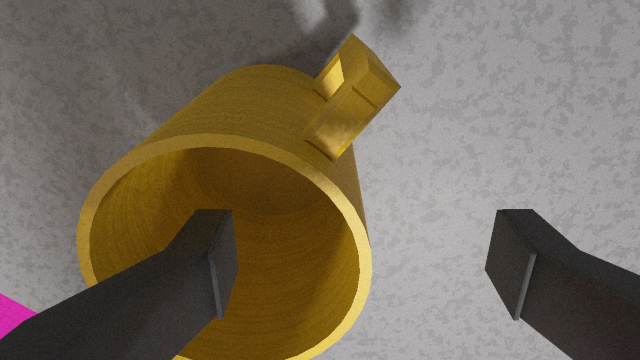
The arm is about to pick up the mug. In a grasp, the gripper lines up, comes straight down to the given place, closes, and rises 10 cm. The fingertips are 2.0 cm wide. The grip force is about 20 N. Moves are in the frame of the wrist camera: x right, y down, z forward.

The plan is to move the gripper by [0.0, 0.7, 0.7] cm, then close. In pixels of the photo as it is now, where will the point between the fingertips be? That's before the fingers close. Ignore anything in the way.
[359, 258]

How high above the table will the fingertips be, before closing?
9.7 cm

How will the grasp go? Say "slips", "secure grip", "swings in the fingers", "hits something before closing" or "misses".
secure grip
